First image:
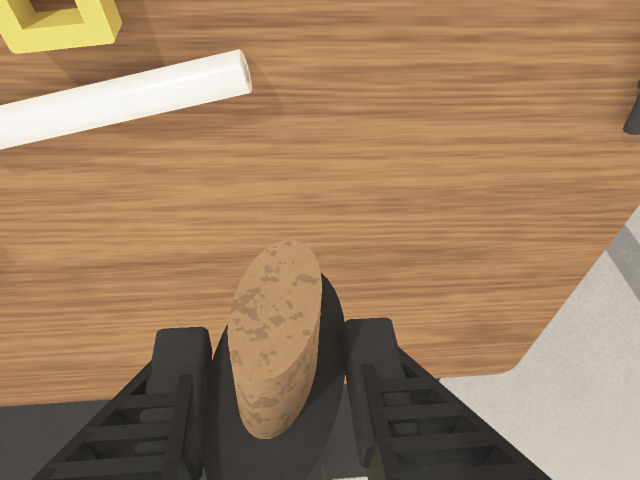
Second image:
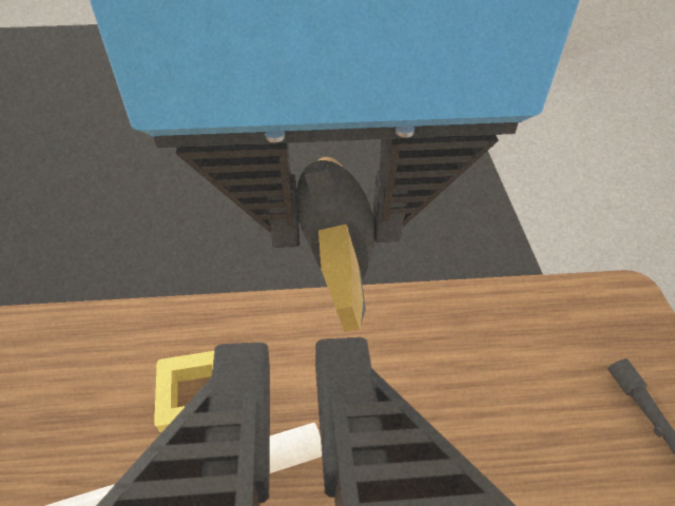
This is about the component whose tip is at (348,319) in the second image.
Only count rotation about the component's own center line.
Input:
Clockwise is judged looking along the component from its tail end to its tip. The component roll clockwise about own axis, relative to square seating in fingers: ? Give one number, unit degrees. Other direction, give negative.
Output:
+13
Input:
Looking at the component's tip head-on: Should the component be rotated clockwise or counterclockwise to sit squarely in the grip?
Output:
Clockwise
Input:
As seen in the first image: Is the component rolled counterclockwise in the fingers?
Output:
No
